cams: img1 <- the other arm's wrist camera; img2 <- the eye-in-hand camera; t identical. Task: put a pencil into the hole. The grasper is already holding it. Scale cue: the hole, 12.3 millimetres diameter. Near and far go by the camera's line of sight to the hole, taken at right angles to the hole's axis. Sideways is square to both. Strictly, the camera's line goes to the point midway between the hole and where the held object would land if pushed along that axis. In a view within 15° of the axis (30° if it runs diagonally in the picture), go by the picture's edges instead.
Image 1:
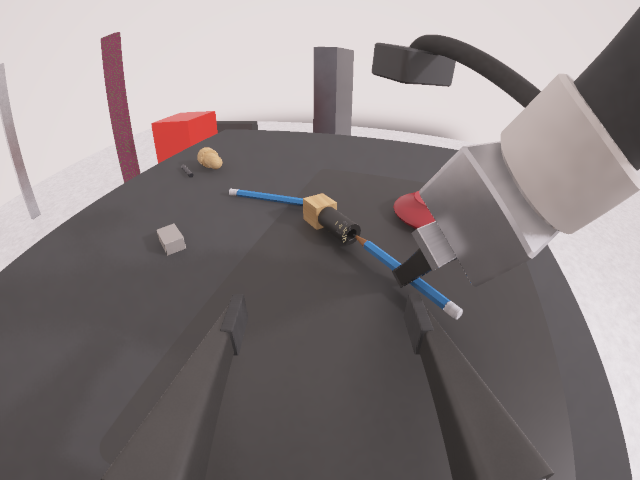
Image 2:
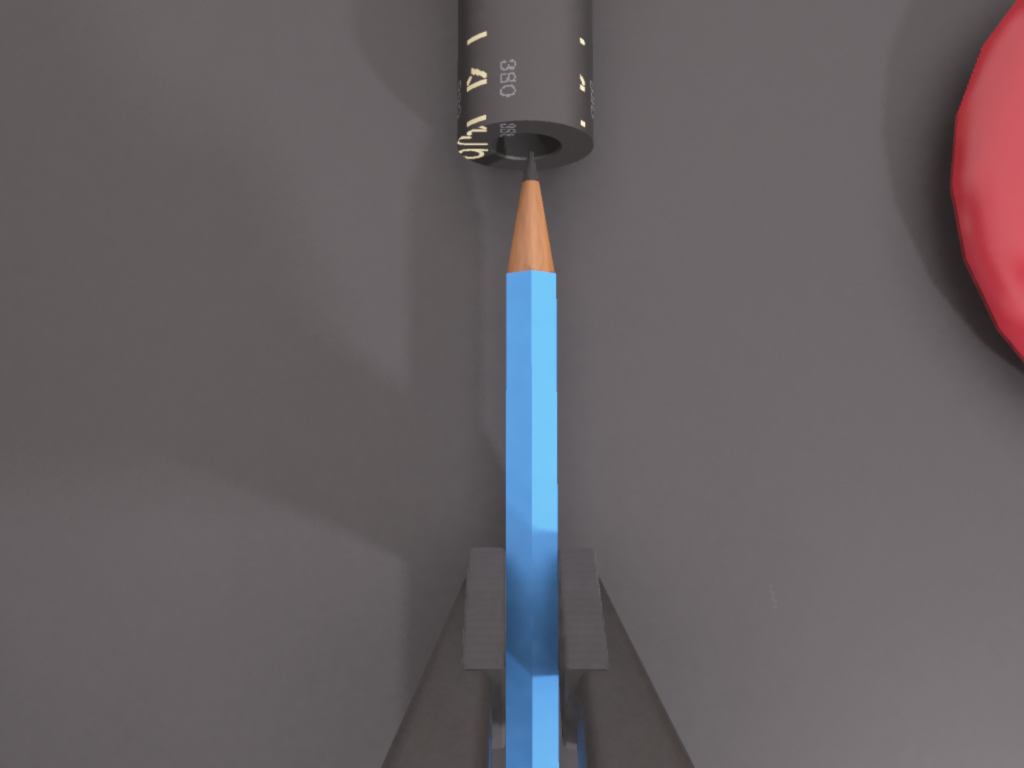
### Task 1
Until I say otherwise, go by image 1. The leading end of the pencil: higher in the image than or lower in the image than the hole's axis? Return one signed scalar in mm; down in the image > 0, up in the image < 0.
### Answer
-1.1
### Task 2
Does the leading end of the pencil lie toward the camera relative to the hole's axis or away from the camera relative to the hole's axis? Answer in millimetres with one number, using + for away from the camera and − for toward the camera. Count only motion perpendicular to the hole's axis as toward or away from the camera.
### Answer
0.2
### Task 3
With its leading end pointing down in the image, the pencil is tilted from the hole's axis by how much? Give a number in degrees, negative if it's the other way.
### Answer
0
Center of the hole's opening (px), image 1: (351, 234)
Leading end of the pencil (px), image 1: (353, 234)
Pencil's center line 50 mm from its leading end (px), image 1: (385, 258)
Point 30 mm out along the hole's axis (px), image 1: (370, 248)
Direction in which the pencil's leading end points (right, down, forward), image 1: [-0.54, -0.46, 0.70]
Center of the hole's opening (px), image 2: (525, 147)
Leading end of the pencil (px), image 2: (530, 152)
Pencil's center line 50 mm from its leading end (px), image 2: (531, 436)
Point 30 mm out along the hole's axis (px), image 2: (525, 314)
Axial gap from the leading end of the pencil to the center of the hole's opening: 1.2 mm
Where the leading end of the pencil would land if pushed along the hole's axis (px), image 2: (530, 145)
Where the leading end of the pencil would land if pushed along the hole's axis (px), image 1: (352, 233)
